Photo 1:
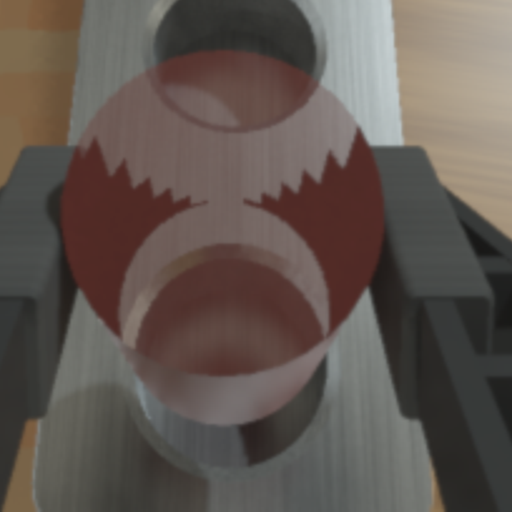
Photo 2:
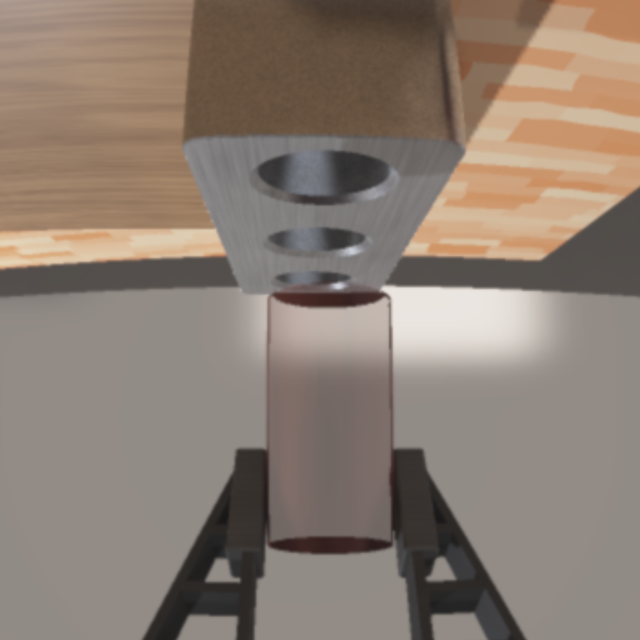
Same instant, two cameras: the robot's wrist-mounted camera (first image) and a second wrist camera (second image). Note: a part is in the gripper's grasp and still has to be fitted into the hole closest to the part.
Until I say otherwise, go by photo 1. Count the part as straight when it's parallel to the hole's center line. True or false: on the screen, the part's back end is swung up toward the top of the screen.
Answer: False
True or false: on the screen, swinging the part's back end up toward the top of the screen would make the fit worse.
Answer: False
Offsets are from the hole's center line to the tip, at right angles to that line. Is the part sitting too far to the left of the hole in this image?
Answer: Yes
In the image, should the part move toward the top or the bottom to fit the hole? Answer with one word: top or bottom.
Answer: bottom
